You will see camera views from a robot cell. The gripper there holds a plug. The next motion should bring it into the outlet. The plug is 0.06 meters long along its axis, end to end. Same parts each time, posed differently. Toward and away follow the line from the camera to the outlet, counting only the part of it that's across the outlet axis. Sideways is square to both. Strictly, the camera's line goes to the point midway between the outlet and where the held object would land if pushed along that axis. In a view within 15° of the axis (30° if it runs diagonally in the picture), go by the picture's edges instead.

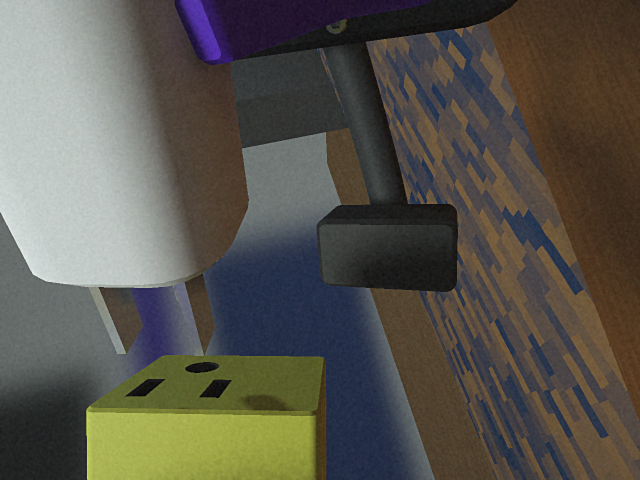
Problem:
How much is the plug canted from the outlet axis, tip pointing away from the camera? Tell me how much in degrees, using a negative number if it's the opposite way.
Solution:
+30.3
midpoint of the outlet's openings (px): (191, 377)
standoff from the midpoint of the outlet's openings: 1.21 cm

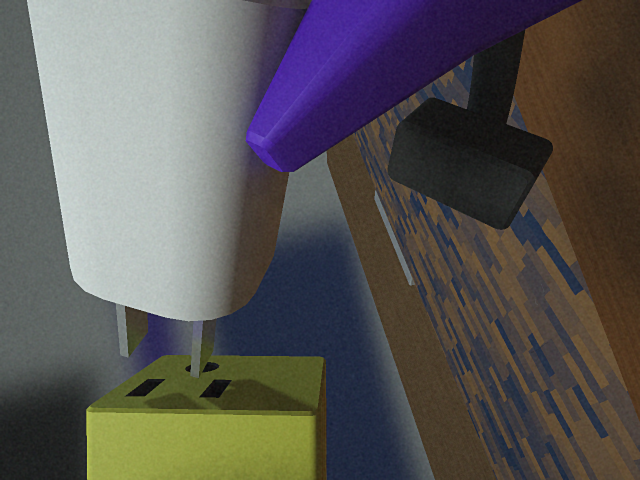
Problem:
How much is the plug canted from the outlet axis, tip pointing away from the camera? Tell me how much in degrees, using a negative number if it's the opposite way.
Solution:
+34.6
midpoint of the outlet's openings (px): (191, 377)
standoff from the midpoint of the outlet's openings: 0.84 cm

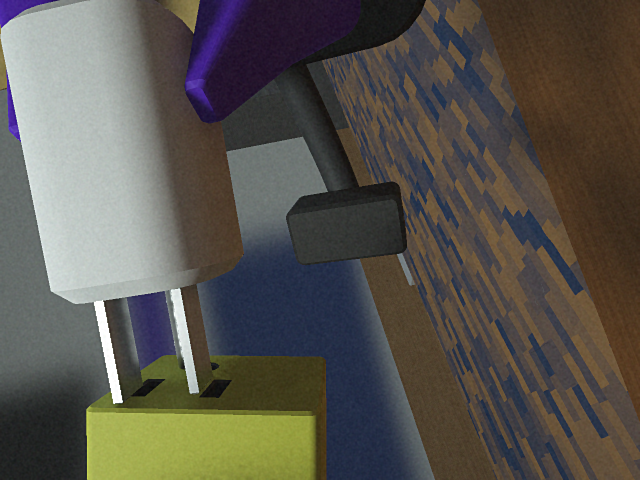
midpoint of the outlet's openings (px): (191, 377)
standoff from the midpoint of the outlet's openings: 0.16 cm

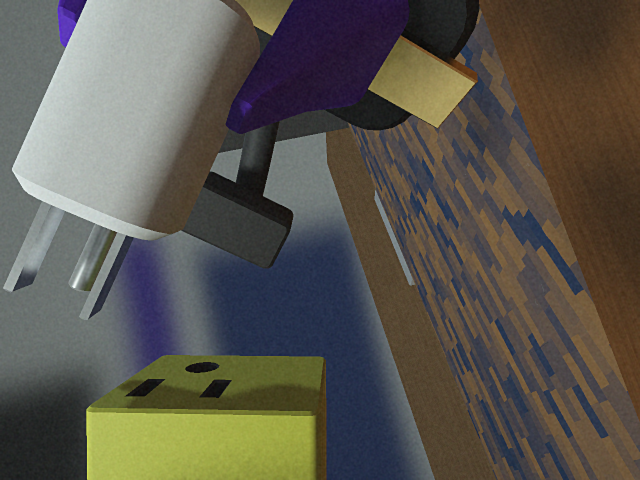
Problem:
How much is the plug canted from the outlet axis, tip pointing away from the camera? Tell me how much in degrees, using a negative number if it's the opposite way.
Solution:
+12.1
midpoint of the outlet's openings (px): (191, 377)
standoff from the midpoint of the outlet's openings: 1.58 cm
